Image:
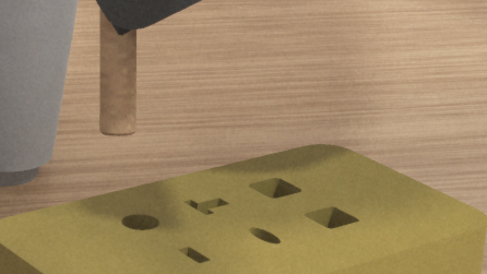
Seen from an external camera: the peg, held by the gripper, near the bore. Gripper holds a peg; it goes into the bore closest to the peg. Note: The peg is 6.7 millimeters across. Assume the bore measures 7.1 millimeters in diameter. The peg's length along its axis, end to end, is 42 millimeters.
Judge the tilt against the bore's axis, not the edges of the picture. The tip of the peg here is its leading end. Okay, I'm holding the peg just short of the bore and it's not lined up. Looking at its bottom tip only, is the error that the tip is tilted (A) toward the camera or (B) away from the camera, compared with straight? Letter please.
A
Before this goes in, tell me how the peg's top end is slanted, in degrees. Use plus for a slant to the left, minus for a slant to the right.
+2.0°
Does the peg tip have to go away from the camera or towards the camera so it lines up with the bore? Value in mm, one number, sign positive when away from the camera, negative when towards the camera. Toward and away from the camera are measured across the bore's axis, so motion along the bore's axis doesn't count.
0.4
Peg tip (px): [117, 133]
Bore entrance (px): [140, 222]
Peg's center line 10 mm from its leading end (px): [118, 79]
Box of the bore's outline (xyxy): [121, 214, 159, 230]
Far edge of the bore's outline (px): [140, 214]
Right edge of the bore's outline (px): [159, 223]
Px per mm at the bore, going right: 5.4
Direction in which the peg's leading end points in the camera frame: [0.00, 0.99, 0.13]
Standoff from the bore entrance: 17.6 mm
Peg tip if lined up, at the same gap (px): [144, 134]
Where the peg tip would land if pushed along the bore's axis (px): [114, 221]
